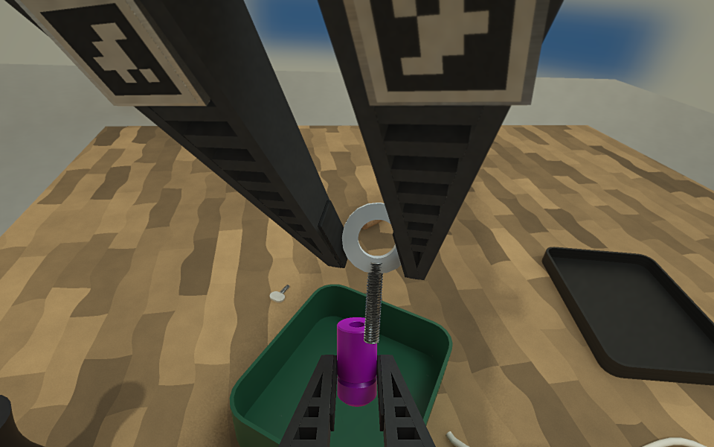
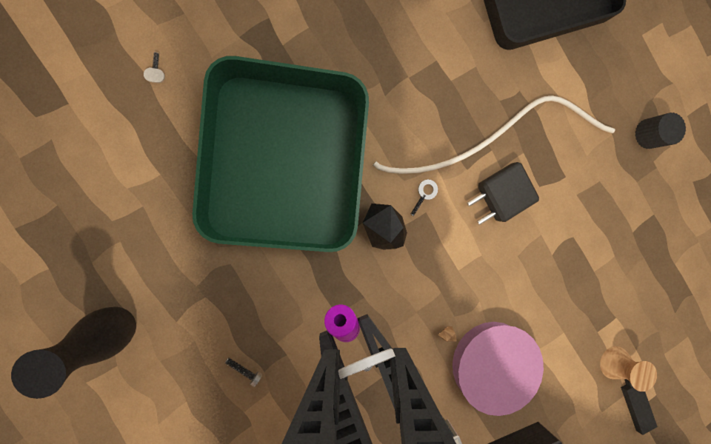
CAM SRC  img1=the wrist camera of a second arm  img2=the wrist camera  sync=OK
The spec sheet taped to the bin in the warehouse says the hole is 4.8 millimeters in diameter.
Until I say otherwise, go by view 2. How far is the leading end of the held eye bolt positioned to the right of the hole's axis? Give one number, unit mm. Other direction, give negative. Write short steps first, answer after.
Tip at (366, 365), hole at (339, 320)
Gap along the axis ≈ 3.0 mm
Pushed straight in, it lands at (366, 365)
Its miss has a component of 27.0 px to the right
Scale that way ≈ 2.65 px/mm
Offset = 27.0 / 2.65 = 10.2 mm
Answer: +10.2
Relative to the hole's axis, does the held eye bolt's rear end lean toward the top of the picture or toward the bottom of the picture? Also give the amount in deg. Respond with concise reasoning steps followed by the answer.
Tip at (366, 365)
30 mm back along its center line: (366, 363)
If it were straight, that would be at (360, 361)
The difference has a component of 1.3 px toward the bottom of the picture
At about 3.72 px/mm, that's 1.3 / 3.72 = 0.3 mm
Its rear end leans asin(0.3 / 30) = 1° that way, so its tip points toward the top of the picture
Answer: Down, 1 degree
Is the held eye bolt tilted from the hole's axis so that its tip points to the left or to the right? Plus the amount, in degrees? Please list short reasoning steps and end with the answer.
Tip at (366, 365)
30 mm back along its center line: (366, 363)
If it were straight, that would be at (360, 361)
The difference has a component of 6.3 px to the right
At about 3.49 px/mm, that's 6.3 / 3.49 = 1.8 mm
Its rear end leans asin(1.8 / 30) = 3° that way, so its tip points to the left
Answer: Left, 3 degrees
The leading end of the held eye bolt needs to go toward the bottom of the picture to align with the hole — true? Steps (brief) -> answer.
Tip at (366, 365), hole at (339, 320)
Gap along the axis ≈ 3.0 mm
Pushed straight in, it lands at (366, 365)
Its miss has a component of 45.7 px toward the bottom of the picture
Scale that way ≈ 2.78 px/mm
Offset = 45.7 / 2.78 = 16.4 mm
Answer: No
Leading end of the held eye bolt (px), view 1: (371, 340)
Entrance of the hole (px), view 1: (357, 324)
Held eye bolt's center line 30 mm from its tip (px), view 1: (378, 224)
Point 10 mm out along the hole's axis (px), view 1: (357, 292)
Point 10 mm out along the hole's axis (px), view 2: (336, 316)
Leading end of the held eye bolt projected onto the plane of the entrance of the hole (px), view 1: (371, 352)
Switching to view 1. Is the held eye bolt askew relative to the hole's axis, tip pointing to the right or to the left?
Left
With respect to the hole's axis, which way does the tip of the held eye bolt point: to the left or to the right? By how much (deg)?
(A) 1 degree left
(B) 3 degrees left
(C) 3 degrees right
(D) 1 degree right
B
